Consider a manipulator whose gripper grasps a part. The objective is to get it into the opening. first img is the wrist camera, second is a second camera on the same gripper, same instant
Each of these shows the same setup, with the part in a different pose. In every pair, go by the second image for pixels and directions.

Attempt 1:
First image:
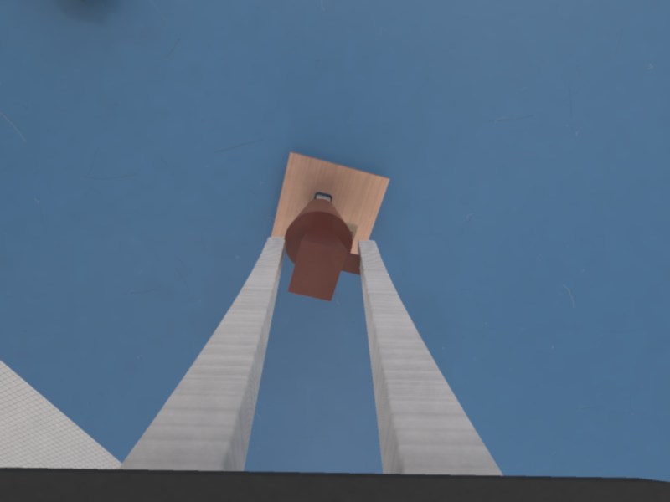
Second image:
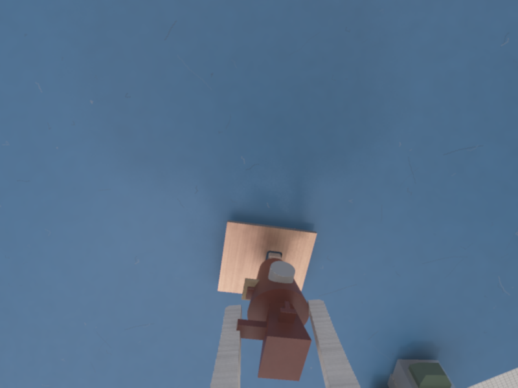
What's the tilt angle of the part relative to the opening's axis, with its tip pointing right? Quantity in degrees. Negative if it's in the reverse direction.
0.0
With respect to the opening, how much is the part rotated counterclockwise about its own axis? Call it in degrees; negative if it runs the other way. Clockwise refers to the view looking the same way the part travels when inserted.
0.0
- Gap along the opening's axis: 0.2 mm

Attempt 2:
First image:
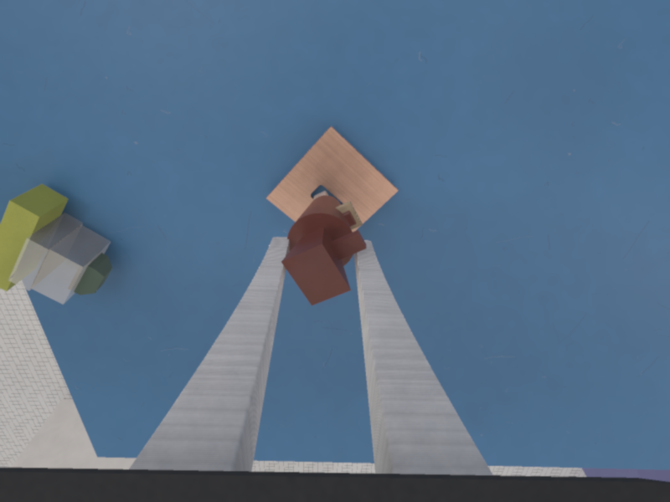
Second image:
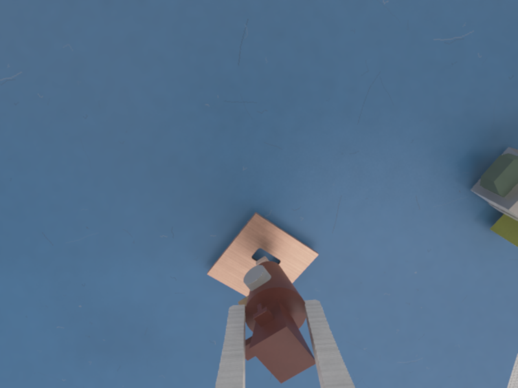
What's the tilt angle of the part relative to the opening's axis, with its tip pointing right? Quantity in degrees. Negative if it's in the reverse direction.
-1.9
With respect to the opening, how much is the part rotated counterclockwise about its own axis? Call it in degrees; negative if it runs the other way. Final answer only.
-19.4
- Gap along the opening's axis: 6.8 mm

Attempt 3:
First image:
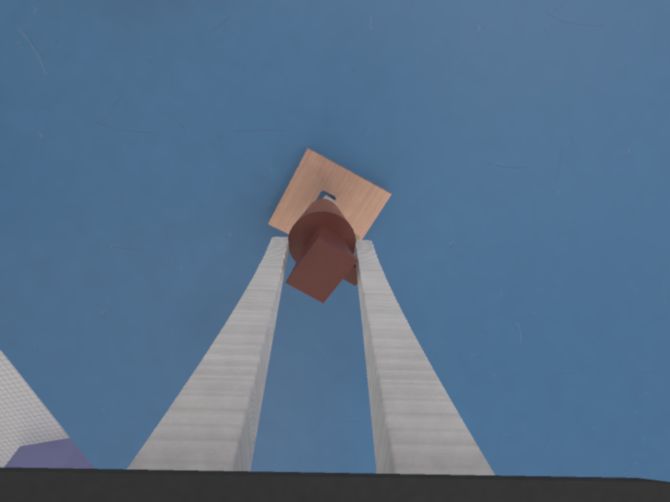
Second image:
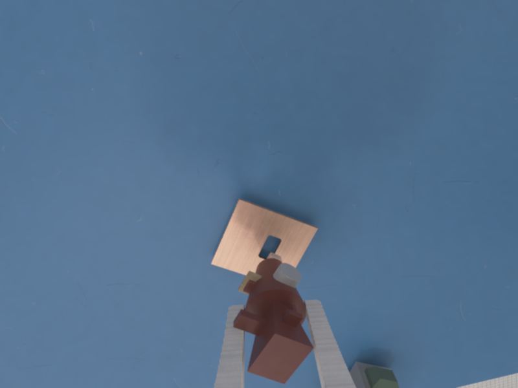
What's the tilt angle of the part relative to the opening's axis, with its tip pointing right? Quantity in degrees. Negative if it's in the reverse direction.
0.0
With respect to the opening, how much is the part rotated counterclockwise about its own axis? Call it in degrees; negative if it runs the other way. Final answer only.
-4.9
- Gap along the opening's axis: 10.1 mm
